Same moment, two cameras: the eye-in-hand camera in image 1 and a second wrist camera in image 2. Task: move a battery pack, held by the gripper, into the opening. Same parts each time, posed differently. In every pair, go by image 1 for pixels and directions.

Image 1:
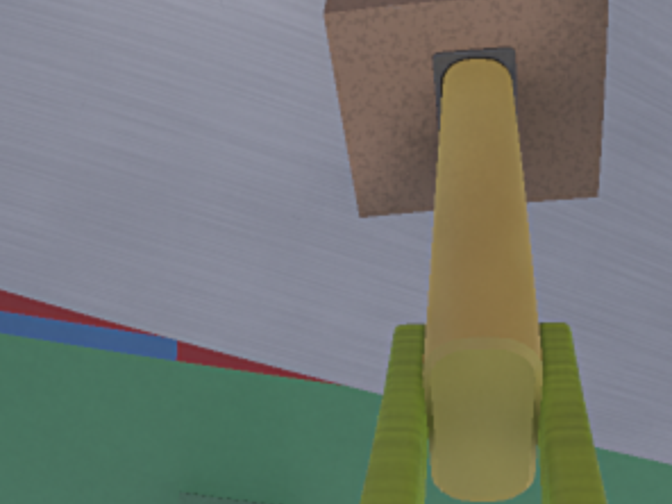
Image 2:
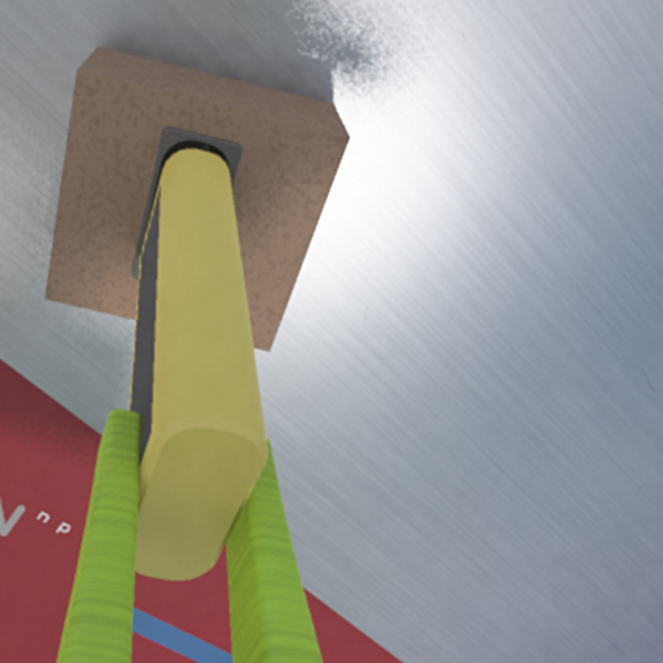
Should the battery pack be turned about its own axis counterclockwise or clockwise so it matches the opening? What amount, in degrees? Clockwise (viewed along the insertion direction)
Counterclockwise, 2 degrees

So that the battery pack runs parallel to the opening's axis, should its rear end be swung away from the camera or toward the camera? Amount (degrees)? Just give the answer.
Away, 5 degrees

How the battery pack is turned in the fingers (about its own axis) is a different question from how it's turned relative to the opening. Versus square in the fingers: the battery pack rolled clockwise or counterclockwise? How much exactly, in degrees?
0 degrees

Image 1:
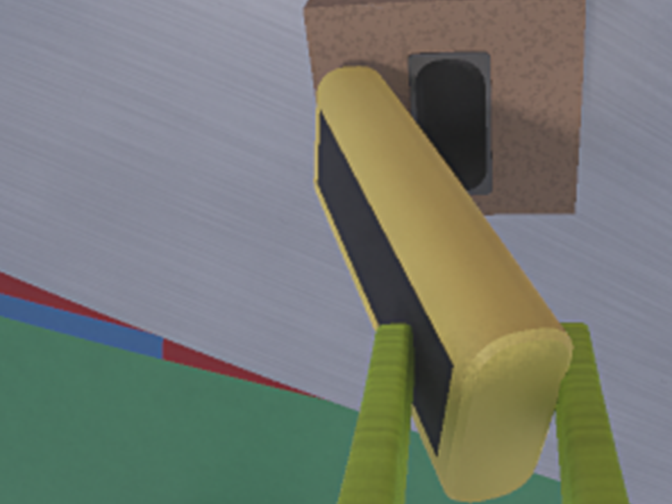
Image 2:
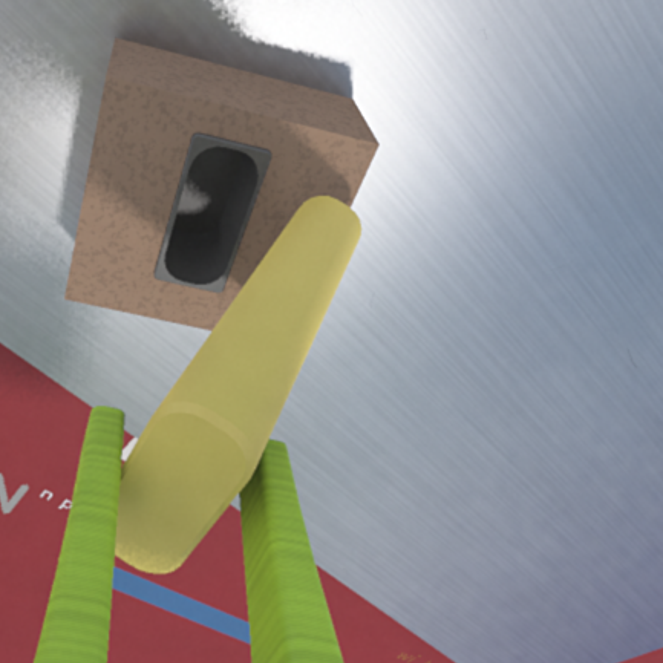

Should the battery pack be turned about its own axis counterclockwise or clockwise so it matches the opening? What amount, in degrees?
Counterclockwise, 10 degrees

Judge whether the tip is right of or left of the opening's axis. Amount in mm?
Left, 25.2 mm

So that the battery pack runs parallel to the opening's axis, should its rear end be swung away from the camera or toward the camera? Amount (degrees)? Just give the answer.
Away, 4 degrees

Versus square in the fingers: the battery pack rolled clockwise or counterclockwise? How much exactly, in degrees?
Clockwise, 10 degrees

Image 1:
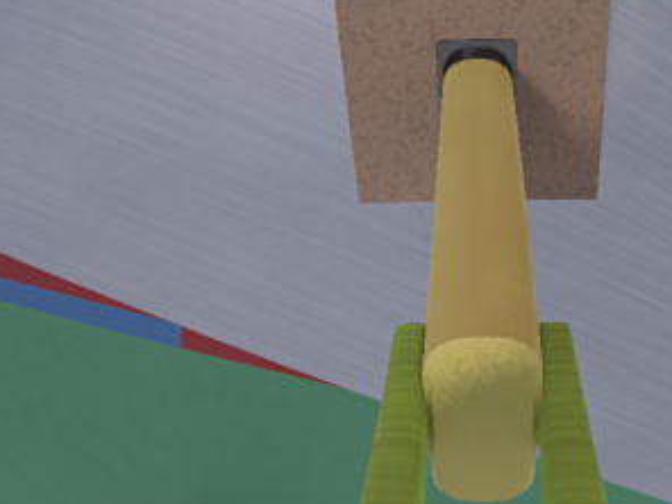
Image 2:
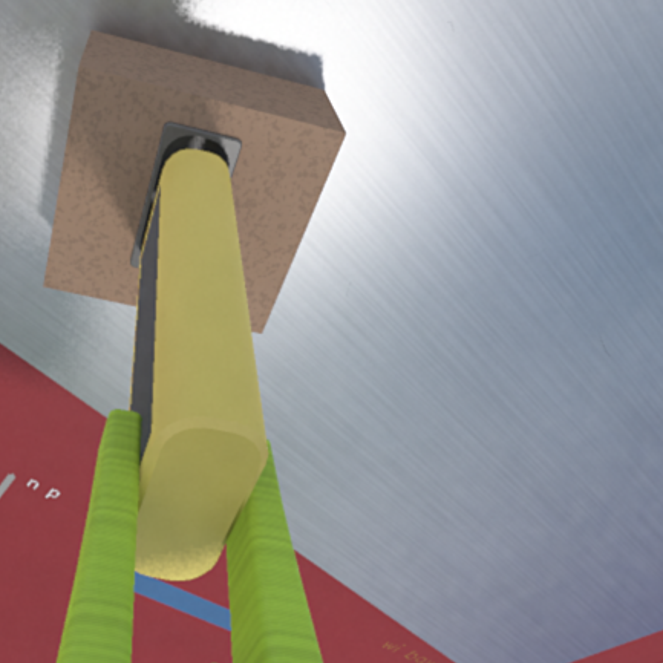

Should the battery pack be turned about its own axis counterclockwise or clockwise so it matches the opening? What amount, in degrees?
0 degrees

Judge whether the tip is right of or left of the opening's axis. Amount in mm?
0.0 mm

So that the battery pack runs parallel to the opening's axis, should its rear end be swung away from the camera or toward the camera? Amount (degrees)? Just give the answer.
0 degrees

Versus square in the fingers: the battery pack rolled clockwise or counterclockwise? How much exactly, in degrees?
0 degrees
